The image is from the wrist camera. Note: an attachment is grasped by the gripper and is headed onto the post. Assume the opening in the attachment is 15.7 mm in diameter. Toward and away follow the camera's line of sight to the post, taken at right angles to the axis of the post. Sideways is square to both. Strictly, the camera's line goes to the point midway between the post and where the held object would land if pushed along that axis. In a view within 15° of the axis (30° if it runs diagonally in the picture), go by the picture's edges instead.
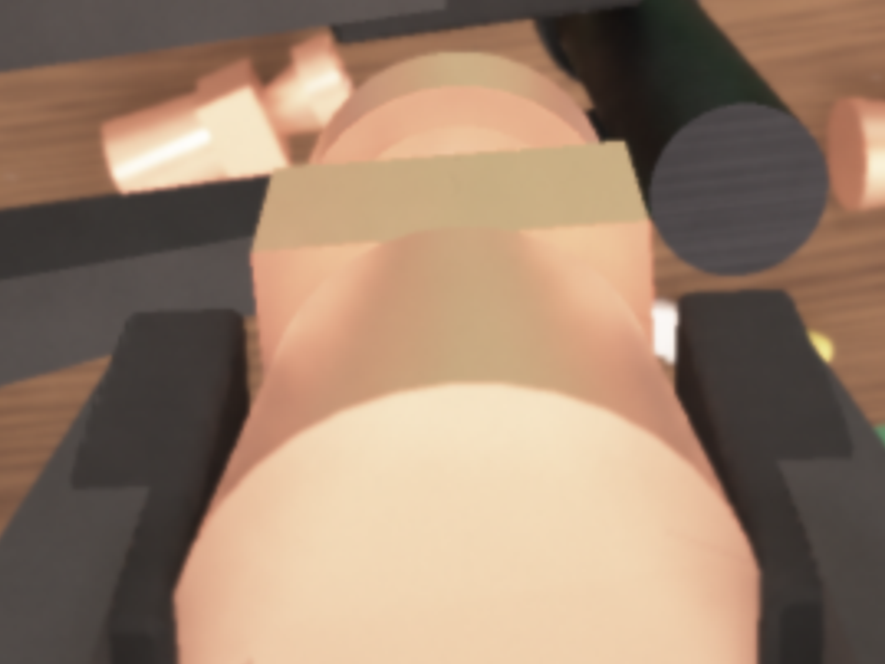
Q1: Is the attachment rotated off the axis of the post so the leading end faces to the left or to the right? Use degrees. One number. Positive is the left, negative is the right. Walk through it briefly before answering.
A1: Leading end at [458, 195]
50 mm back along its center line: [469, 613]
If it were straight, that would be at [556, 604]
The difference has a component of 82.2 px to the left
At about 21.4 px/mm, that's 82.2 / 21.4 = 3.8 mm
Its rear end leans asin(3.8 / 50) = 4° that way, so its leading end points to the right
=> -4
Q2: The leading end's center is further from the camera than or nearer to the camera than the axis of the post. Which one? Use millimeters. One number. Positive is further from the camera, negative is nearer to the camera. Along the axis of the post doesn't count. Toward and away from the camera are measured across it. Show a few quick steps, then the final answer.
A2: Leading end at [458, 195], post at [739, 191]
Gap along the axis ≈ 1.1 mm
Pushed straight on, it lands at [457, 189]
Its miss has a component of 120.9 px nearer to the camera
Scale that way ≈ 11.86 px/mm
Offset = 120.9 / 11.86 = 10.2 mm
=> -10.2
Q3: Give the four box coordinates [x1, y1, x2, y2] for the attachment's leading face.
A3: [306, 50, 608, 334]
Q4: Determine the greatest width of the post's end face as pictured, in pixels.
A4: 183 px
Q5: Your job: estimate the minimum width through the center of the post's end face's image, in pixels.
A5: 167 px
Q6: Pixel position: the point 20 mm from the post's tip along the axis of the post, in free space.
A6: [816, 304]
